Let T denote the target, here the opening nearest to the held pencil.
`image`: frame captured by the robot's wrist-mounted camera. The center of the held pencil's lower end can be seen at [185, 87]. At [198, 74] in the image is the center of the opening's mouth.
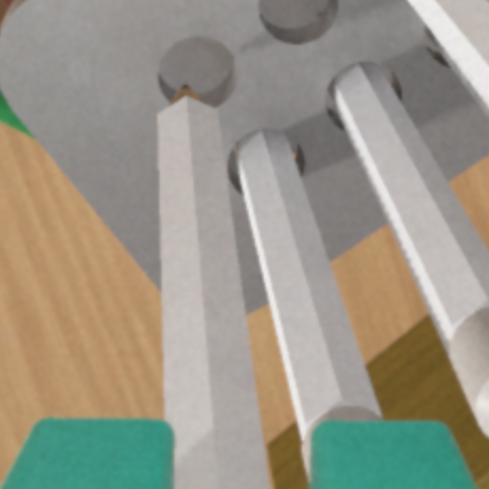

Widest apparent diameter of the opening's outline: 80 px
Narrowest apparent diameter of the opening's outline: 75 px
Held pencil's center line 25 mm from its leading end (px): [191, 166]
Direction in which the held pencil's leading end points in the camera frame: [-0.13, -0.27, 0.95]
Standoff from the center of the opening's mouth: 4.6 mm
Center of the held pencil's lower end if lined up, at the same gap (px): [200, 86]
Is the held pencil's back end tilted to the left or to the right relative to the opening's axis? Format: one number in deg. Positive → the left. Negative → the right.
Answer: +2
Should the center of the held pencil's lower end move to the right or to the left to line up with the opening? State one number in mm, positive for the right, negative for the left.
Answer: +1.8
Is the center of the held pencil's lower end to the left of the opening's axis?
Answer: Yes
